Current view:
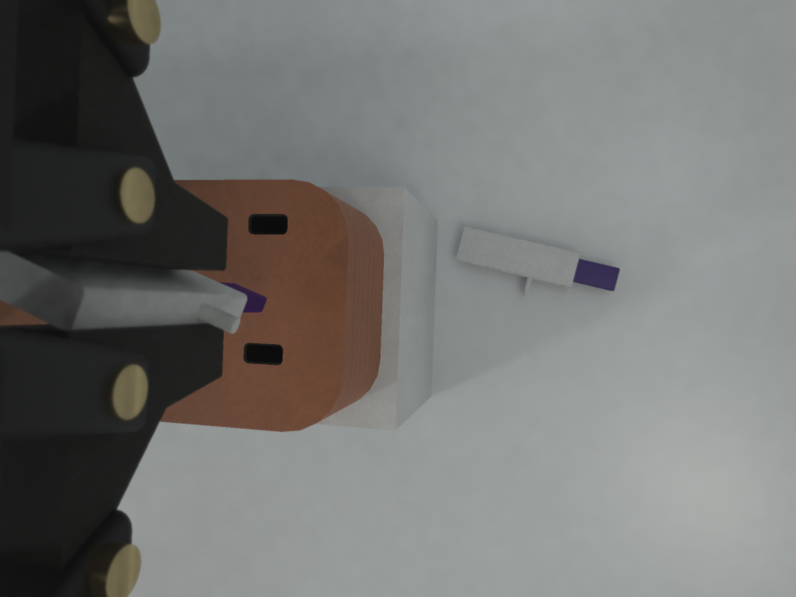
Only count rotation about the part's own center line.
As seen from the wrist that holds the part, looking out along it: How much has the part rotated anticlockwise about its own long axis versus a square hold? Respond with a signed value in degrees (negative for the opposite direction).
-20.5

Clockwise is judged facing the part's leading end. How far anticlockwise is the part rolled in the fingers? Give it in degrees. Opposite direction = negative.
20.5

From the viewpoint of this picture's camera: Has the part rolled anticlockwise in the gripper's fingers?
No

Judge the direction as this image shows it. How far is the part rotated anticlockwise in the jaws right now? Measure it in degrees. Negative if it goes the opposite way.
-20.5
